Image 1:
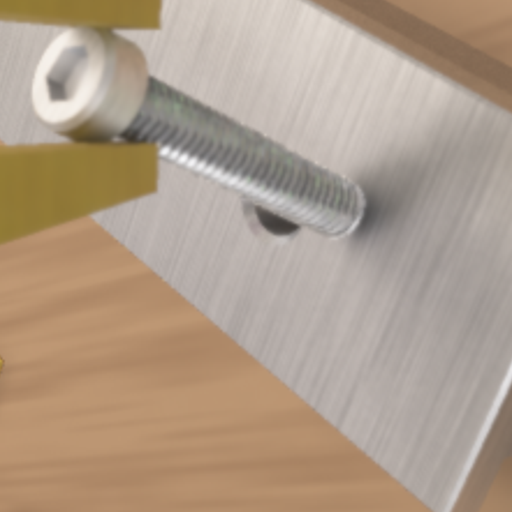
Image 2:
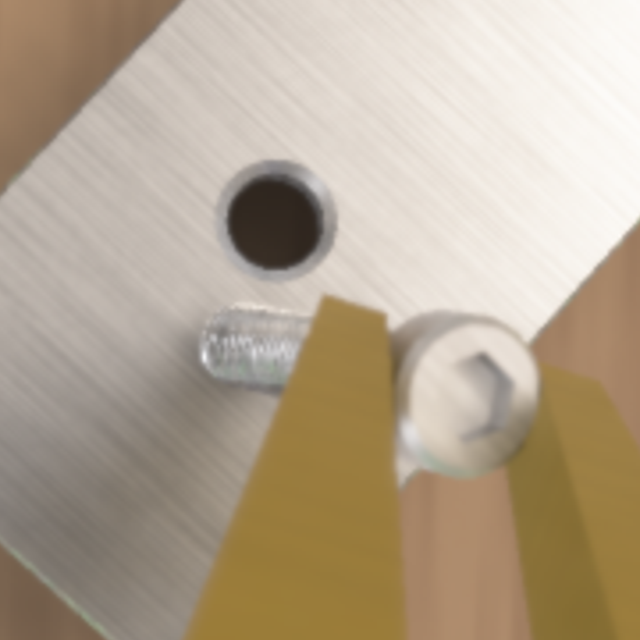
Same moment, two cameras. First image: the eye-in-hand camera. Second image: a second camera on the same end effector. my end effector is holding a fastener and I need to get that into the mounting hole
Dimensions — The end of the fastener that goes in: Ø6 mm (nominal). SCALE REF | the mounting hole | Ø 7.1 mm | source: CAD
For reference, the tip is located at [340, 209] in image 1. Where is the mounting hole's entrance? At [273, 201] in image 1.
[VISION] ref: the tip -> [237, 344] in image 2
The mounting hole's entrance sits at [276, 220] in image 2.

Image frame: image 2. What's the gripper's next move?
Tilt the fastener's back end 19 degrees left and 7 degrees up in the image, pivoting on its tip. Move the fastener 3 mm right and 9 mm up in the image. Then guide it straight in.

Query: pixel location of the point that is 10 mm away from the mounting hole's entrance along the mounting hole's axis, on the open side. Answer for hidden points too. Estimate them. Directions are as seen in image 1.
[202, 205]

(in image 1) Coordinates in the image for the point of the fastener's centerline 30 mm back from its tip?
[121, 100]

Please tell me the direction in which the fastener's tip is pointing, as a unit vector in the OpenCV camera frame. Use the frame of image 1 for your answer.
[0.71, 0.35, 0.61]

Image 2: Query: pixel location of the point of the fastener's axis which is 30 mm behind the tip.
[426, 386]

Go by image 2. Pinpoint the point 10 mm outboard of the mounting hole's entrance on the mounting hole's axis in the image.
[286, 206]

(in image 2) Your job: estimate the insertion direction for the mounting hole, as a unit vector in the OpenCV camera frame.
[-0.11, 0.04, 0.99]

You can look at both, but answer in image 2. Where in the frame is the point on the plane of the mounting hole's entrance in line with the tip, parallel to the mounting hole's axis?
[236, 344]

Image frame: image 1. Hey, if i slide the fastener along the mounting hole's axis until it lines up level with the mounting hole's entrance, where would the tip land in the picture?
[347, 209]
